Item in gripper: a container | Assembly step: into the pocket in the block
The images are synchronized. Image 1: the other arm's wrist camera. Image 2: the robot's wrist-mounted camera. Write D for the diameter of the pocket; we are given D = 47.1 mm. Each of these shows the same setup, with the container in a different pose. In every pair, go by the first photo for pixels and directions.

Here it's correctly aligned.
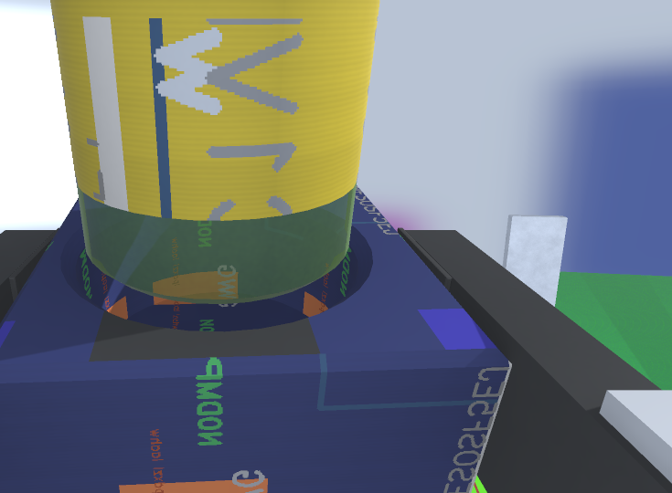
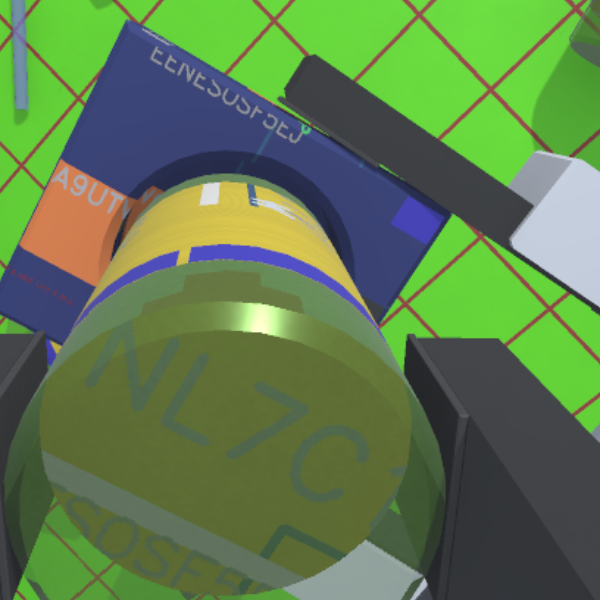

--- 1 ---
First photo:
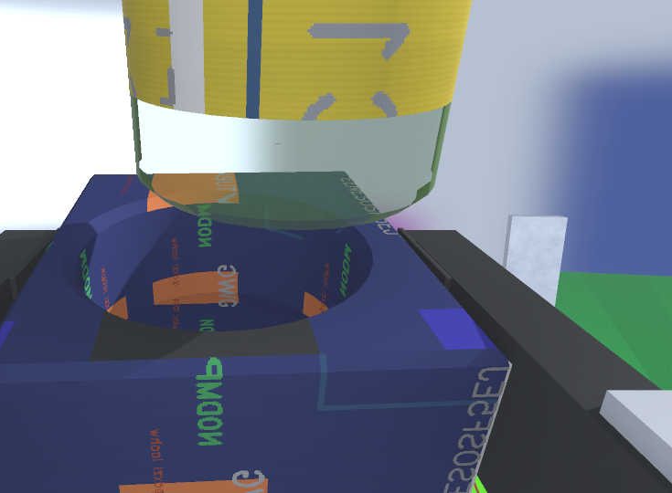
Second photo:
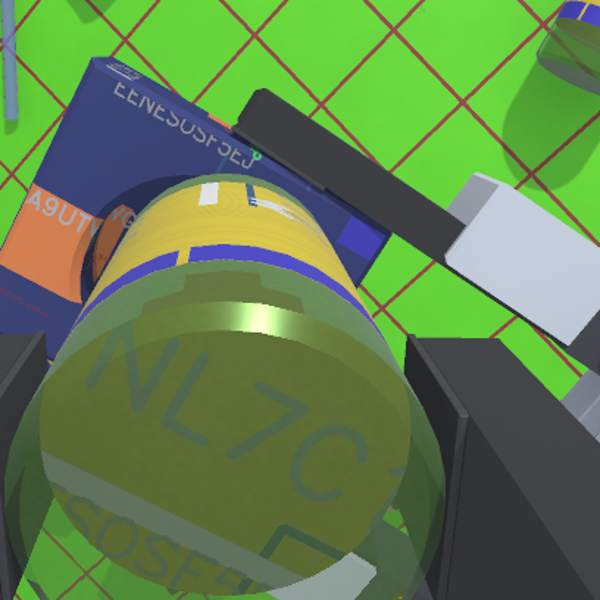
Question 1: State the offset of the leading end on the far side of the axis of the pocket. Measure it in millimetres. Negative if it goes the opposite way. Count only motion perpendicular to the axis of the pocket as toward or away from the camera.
-3
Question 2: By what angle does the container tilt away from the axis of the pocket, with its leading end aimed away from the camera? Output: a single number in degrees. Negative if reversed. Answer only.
0

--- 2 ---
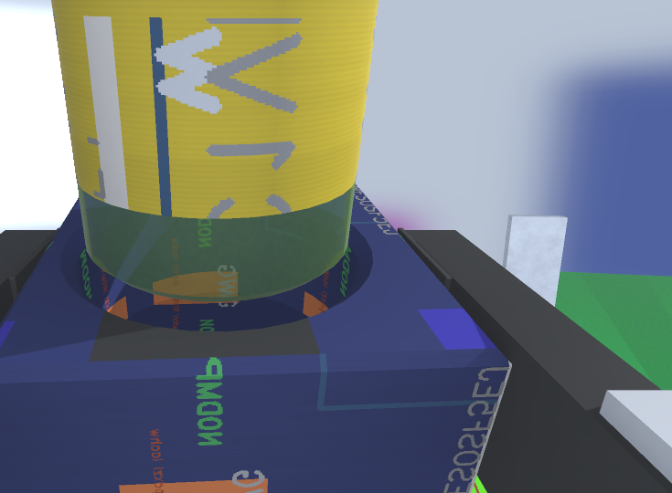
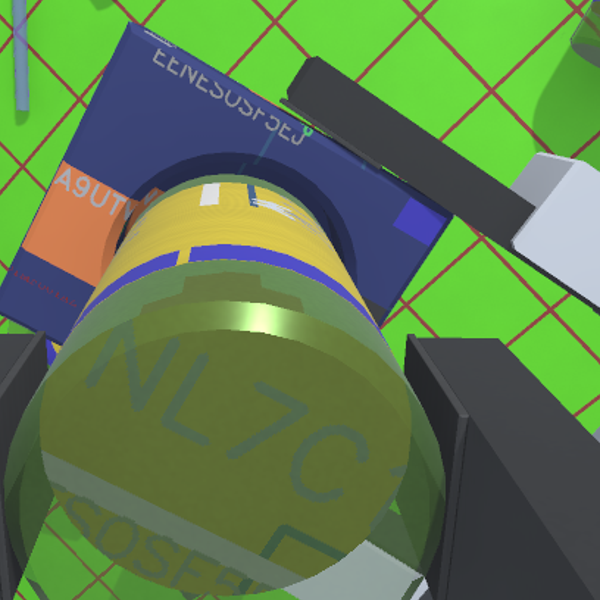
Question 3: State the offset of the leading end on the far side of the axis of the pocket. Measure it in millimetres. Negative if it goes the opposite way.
0
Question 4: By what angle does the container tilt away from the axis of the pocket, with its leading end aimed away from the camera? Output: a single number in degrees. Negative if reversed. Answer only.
0
